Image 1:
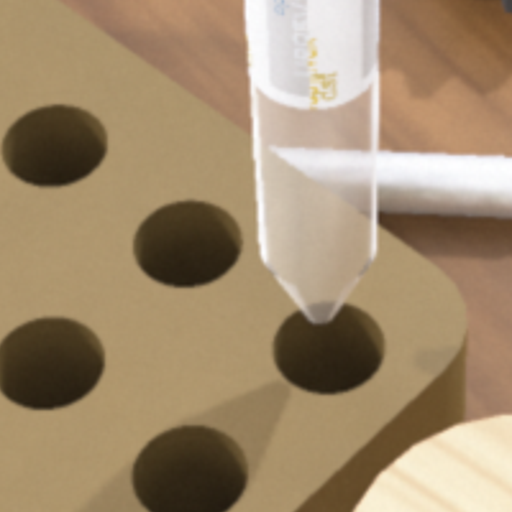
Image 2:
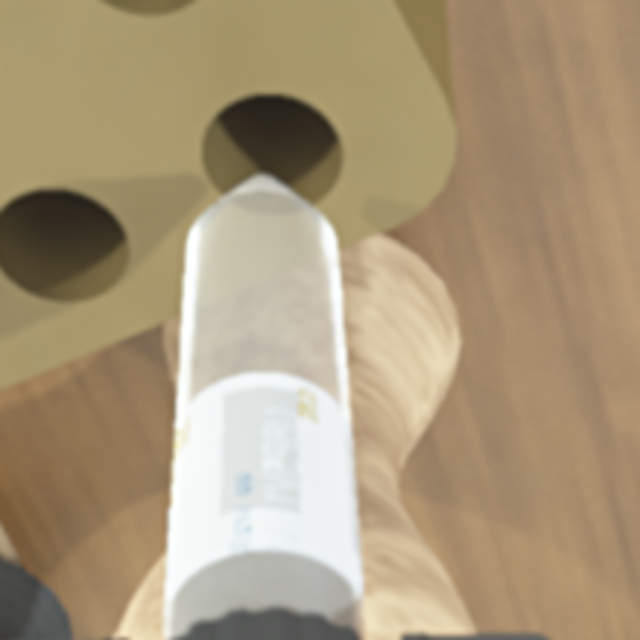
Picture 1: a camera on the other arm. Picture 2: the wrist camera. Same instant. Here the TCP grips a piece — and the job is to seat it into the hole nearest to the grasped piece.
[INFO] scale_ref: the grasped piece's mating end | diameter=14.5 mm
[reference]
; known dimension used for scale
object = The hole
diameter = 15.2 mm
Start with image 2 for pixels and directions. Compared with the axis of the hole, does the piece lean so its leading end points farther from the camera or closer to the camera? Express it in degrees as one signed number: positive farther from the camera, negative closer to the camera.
4
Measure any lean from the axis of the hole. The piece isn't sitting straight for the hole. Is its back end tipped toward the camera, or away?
Toward
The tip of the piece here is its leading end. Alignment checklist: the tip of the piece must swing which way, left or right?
right
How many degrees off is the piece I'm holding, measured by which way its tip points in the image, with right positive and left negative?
-3°
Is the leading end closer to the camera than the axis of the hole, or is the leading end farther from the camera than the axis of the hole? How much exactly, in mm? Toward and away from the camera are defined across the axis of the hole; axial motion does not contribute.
0.3 mm closer
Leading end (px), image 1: [320, 312]
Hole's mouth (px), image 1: [328, 347]
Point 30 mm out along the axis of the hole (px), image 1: [318, 206]
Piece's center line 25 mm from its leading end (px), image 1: [316, 179]
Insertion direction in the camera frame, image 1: [0.02, 0.48, 0.88]
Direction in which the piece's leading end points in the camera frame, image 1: [-0.01, 0.54, 0.84]
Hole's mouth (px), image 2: [272, 155]
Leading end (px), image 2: [262, 191]
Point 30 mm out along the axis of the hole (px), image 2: [258, 319]
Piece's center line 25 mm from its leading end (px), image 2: [263, 321]
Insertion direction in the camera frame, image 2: [-0.06, -0.62, 0.78]
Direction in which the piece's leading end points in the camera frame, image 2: [-0.12, -0.58, 0.81]
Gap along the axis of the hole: 7.9 mm
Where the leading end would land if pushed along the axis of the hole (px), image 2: [265, 152]
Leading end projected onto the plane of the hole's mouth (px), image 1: [323, 347]
